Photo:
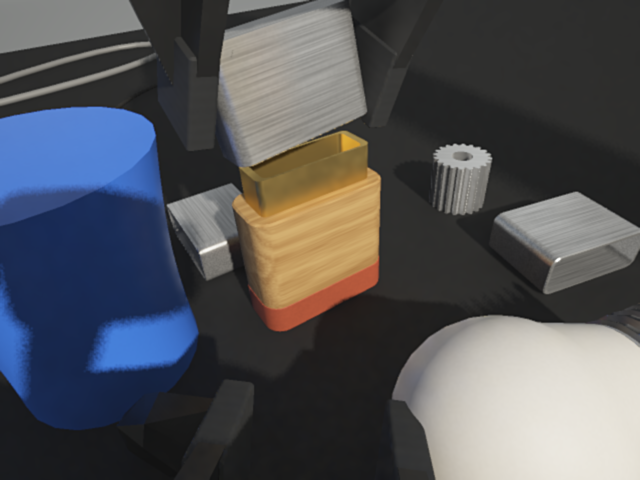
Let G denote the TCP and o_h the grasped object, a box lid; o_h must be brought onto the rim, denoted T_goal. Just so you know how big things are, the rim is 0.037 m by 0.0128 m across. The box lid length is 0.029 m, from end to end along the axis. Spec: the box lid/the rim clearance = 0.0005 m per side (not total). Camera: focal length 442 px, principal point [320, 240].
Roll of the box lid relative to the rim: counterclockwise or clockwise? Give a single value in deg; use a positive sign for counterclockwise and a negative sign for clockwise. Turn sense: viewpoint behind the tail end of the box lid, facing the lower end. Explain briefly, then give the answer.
Across its lower end, its midline runs from [231, 162] to [355, 107]
Matched to the rim, that would run from [231, 162] to [355, 107]
So it's rolled about 0°
Answer: 0
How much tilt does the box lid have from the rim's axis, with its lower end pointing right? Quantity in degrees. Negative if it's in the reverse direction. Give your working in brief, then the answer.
Lower end at [296, 133]
20 mm back along its center line: [276, 58]
If it were straight, that would be at [289, 57]
The difference has a component of 12.8 px left
At about 4.04 px/mm, that's 12.8 / 4.04 = 3.2 mm
Its tail end leans asin(3.2 / 20) = 9° that way, so its lower end points right
Answer: 9
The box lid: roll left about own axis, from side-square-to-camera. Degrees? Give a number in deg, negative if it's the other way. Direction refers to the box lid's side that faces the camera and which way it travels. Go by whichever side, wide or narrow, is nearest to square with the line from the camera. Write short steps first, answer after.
Across its lower end, its midline runs from [231, 162] to [355, 107]
Square to the camera, that would run from [225, 152] to [367, 114]
So it's rolled about 25° right
Answer: -25
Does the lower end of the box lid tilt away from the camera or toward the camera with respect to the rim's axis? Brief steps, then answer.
If it were straight, the box lid would be seen about 67° from end-on
It's seen about 70° from end-on
Its tail end leans 70 - 67 = 3° away from the camera, so its lower end points toward the camera
Answer: toward
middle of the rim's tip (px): [305, 154]
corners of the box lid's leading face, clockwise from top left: [220, 155], [339, 103], [372, 111], [243, 170]
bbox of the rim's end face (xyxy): [236, 130, 370, 183]
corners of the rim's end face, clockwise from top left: [236, 165], [344, 130], [370, 143], [257, 183]
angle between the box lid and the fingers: 28°
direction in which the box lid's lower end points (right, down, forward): [0.22, 0.81, 0.55]
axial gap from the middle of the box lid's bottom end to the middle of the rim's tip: 6.9 mm
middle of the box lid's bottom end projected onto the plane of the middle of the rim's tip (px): [298, 156]
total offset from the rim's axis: 2.2 mm
